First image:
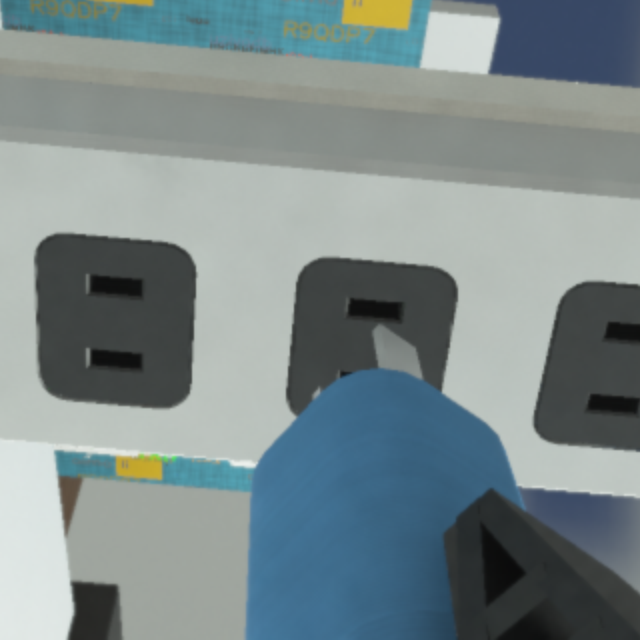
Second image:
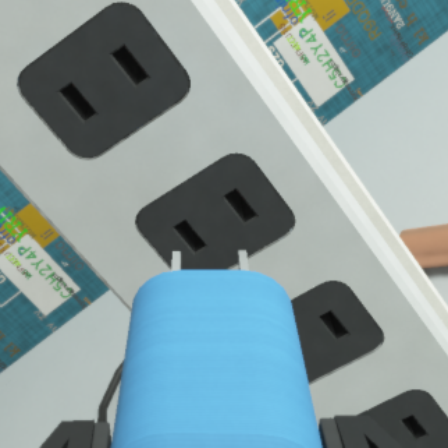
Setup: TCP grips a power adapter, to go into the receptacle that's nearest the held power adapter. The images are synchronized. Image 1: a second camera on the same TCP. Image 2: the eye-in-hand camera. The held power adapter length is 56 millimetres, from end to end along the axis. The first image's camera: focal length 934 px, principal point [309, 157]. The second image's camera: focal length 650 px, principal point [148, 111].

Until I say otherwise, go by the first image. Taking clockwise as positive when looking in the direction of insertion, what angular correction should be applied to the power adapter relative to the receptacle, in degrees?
-34°
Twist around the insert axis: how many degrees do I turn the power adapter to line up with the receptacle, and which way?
34°, counterclockwise
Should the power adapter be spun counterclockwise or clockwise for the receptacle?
Counterclockwise
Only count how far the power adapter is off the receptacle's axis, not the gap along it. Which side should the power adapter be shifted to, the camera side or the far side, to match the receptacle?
The far side, 3.3 mm.
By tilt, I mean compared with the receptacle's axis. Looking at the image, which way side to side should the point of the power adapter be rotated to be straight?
Right
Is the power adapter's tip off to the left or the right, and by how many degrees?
The left, 3°
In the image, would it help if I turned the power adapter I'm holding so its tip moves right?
Yes
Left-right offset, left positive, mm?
1.0 mm
